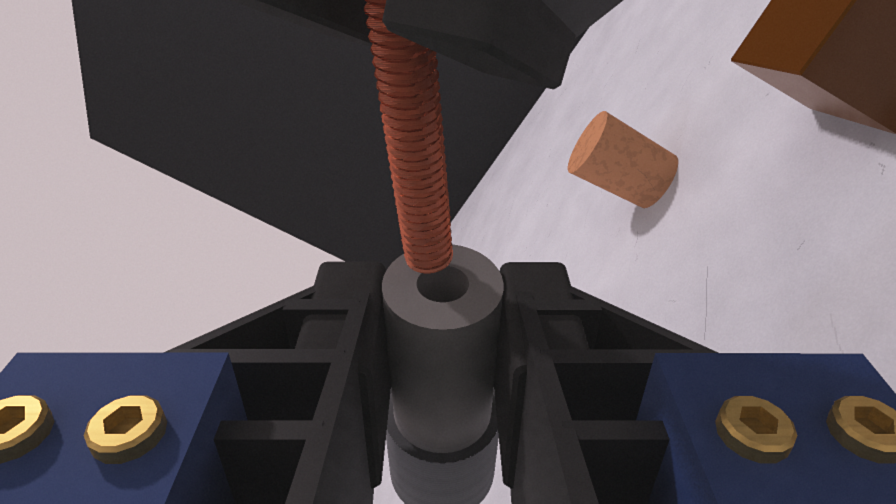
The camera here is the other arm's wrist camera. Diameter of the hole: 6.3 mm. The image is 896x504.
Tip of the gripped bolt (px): [429, 257]
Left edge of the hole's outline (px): [416, 283]
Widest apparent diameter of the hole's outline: 52 px
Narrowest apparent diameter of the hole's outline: 37 px
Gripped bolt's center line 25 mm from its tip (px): [405, 66]
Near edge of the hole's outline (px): [443, 302]
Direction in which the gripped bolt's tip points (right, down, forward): [0.06, 0.70, 0.71]
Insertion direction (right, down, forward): [-0.01, 0.75, 0.66]
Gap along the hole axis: 1 mm
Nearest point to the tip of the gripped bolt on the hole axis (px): [442, 275]
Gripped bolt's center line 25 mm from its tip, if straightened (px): [425, 58]
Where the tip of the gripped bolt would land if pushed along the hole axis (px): [429, 264]

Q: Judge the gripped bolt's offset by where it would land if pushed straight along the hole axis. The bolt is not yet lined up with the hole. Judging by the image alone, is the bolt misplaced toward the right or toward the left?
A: Toward the left

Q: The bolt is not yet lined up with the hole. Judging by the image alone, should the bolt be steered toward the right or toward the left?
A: Toward the right

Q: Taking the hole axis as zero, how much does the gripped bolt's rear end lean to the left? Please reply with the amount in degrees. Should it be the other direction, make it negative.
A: 4

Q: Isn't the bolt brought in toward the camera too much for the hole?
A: No

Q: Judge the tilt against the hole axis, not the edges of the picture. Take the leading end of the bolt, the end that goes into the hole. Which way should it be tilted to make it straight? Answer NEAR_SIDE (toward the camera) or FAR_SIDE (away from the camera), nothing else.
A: NEAR_SIDE

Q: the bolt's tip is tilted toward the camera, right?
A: no
